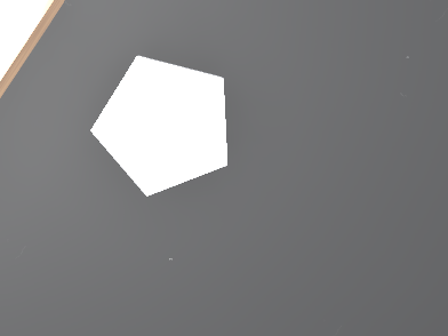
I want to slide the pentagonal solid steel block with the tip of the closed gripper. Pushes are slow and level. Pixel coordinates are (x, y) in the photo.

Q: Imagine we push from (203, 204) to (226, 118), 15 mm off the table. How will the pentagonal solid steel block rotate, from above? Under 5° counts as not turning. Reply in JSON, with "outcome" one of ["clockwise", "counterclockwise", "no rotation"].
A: {"outcome": "counterclockwise"}
